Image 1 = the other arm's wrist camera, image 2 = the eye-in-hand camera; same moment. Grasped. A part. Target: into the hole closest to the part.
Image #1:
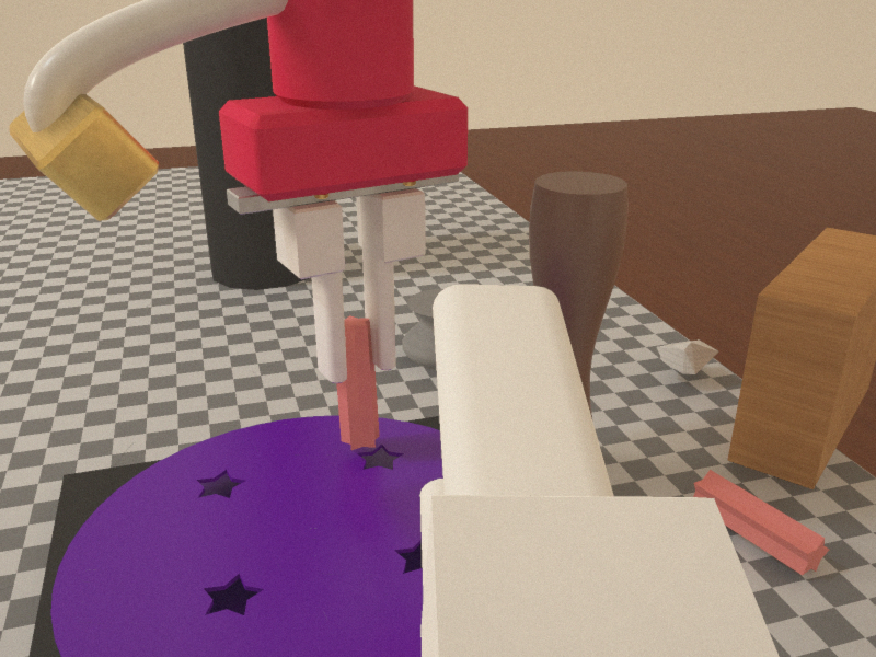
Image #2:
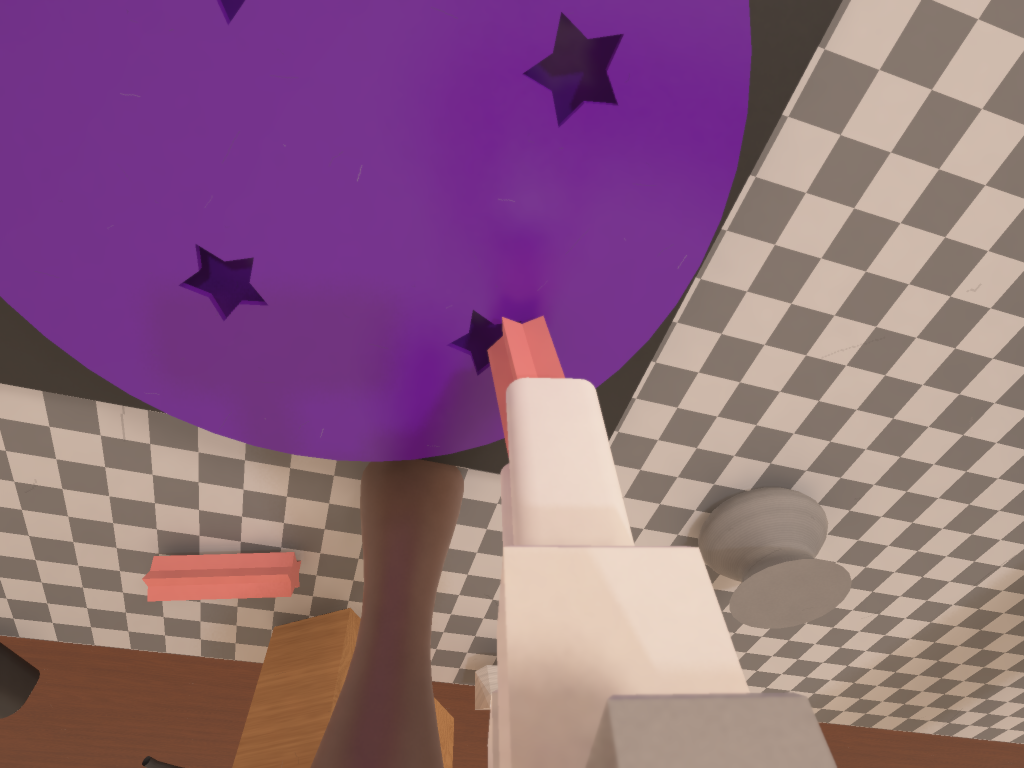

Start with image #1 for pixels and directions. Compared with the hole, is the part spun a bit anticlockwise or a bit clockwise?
anticlockwise
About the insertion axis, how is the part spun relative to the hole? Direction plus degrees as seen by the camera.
CCW 13°
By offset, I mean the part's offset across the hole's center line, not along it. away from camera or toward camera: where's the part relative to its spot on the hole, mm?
away from camera, 5.1 mm
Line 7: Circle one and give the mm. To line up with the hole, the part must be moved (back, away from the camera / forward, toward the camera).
Forward, toward the camera, 5.1 mm
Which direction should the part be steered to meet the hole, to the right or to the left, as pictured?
It should be steered to the right.
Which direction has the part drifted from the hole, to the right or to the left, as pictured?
It has drifted to the left.
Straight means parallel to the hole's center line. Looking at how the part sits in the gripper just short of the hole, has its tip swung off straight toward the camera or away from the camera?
Its tip has swung 6° toward the camera.
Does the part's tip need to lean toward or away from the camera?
It needs to lean away from the camera.
